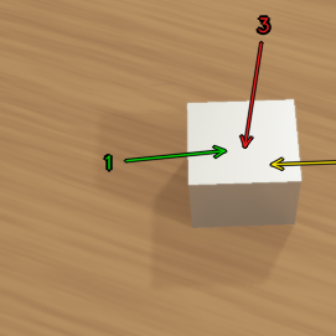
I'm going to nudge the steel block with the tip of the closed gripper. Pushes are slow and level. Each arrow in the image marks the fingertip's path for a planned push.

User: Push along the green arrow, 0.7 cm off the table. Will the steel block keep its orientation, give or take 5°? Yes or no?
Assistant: No
